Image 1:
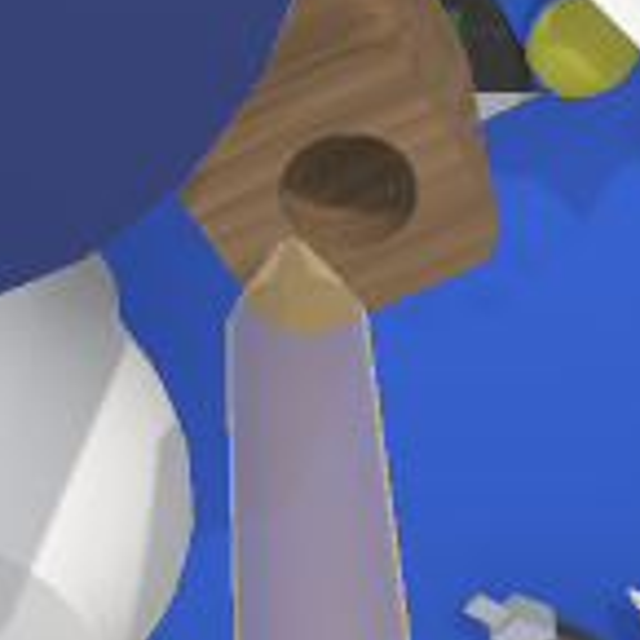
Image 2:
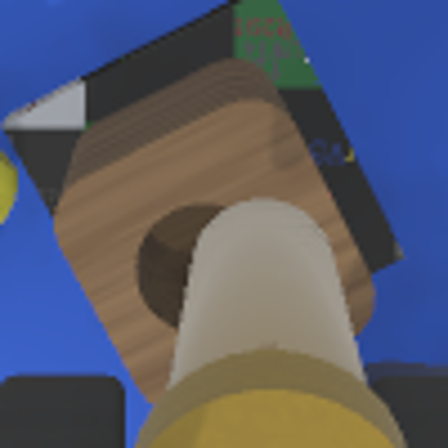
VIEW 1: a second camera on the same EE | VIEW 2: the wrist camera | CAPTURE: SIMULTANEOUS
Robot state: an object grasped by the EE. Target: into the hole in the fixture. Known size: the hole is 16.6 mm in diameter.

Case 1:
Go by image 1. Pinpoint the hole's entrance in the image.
(348, 193)

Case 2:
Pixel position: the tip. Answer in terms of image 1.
(291, 252)

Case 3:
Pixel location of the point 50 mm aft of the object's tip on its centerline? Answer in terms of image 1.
(317, 581)

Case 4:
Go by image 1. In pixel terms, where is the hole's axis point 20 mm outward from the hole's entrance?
(351, 294)

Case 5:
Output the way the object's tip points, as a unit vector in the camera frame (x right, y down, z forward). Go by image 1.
[-0.08, -0.56, 0.82]

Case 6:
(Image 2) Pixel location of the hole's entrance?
(203, 269)

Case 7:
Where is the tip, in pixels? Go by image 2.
(262, 245)

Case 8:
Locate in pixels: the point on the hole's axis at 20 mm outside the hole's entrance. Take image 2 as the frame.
(207, 315)

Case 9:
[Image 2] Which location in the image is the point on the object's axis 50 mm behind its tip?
(266, 353)

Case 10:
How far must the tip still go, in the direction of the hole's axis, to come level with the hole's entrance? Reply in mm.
6 mm

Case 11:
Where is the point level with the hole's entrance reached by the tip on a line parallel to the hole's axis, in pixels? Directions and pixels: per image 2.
(259, 234)

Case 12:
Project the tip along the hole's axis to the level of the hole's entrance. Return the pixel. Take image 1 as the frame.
(292, 225)

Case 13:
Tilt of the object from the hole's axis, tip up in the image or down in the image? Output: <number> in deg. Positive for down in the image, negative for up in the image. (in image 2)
2.7

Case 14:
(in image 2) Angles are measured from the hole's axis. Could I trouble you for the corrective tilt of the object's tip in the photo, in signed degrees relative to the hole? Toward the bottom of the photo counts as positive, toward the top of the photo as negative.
-2.7°

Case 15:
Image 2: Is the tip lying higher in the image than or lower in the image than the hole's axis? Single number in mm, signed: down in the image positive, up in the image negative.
-5

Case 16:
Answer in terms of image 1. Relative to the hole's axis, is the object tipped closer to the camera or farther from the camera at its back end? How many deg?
farther, 2.7°

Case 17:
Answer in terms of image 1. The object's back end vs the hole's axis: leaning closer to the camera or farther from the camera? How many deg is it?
farther, 2.7°

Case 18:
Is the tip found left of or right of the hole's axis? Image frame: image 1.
left

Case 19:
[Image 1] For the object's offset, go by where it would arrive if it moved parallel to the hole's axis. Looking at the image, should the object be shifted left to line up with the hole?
No
